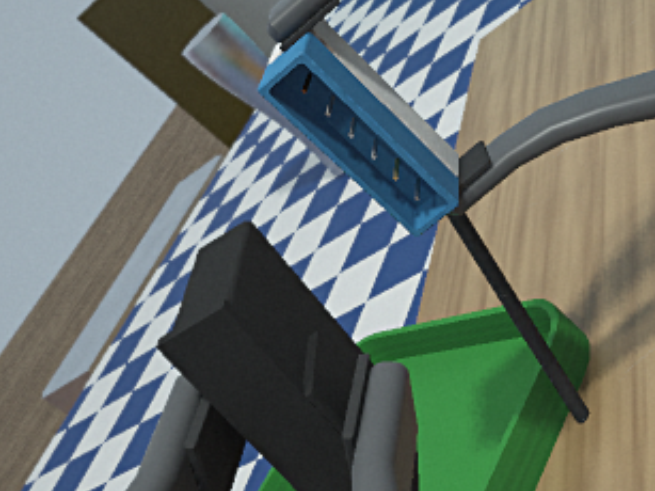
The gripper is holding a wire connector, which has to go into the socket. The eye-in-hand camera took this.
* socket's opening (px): (361, 150)
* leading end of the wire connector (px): (313, 337)
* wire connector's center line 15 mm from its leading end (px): (306, 400)
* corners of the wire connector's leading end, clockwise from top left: (195, 250), (249, 217), (418, 415), (369, 443)
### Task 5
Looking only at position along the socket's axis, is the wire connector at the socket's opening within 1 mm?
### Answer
no
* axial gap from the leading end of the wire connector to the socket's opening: 64.0 mm
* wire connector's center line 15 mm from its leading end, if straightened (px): (299, 406)
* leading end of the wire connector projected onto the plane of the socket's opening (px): (352, 140)
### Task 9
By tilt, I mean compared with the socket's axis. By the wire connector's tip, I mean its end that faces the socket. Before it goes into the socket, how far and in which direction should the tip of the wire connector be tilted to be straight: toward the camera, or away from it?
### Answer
4° toward the camera
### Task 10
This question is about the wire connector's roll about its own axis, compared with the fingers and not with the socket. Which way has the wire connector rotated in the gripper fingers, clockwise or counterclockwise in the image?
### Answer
Counterclockwise
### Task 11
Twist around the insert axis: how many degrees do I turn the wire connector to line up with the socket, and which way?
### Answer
9°, counterclockwise
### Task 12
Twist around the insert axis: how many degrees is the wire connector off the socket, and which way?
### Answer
9°, clockwise
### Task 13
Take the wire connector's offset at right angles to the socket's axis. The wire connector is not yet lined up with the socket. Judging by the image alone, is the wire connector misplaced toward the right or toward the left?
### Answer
Toward the left
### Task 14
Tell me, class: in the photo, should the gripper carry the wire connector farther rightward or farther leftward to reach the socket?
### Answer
It should carry it farther rightward.
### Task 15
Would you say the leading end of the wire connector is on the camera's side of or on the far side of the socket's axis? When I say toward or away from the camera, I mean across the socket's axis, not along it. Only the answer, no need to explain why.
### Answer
camera's side
